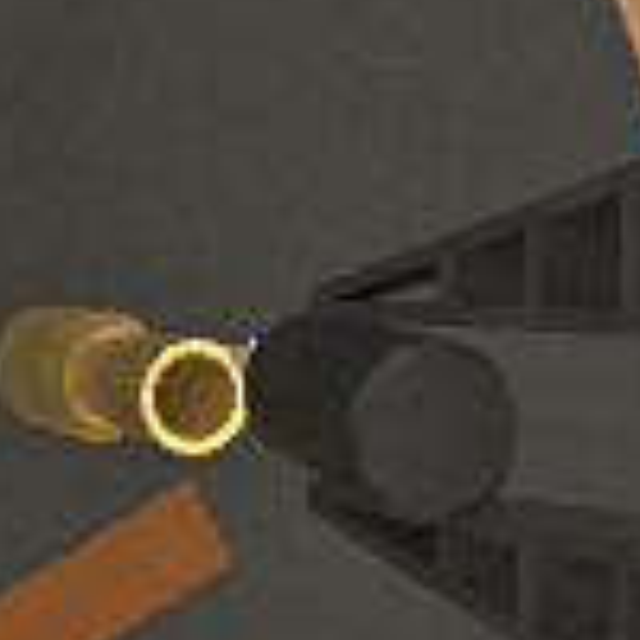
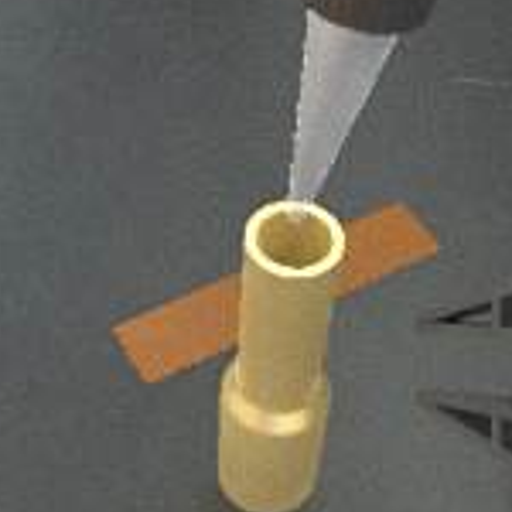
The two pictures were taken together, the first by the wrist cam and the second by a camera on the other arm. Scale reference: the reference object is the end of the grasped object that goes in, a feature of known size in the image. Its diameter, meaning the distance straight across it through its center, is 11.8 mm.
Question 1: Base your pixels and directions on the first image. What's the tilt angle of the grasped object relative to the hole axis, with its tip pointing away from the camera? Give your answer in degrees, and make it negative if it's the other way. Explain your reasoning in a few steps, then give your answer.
Tip at [235, 355]
50 mm back along its center line: [344, 398]
If it were straight, that would be at [403, 379]
The difference has a component of 52.8 px toward the camera
At about 8.46 px/mm, that's 52.8 / 8.46 = 6.2 mm
Its back end leans asin(6.2 / 50) = 7° that way, so its tip points away from the camera
So: 7
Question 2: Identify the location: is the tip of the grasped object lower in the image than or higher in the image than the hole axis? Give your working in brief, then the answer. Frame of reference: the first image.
Tip at [235, 355], hole at [195, 396]
Gap along the axis ≈ 12.0 mm
Pushed straight in, it lands at [204, 351]
Its miss has a component of 46.6 px up in the image
Scale that way ≈ 7.22 px/mm
Offset = 46.6 / 7.22 = 6.5 mm
So: Higher
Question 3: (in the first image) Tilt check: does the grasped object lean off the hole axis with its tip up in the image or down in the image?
Up
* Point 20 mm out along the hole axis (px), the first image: [248, 408]
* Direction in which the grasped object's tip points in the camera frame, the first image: [-0.14, -0.04, 0.99]
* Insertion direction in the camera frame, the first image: [-0.27, 0.00, 0.96]
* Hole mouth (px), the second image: [294, 238]
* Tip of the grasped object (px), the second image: [294, 217]
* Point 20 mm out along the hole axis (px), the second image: [305, 147]
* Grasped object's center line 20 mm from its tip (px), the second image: [326, 111]
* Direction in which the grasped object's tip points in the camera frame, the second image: [-0.19, 0.64, 0.74]
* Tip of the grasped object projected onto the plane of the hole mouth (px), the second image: [288, 269]
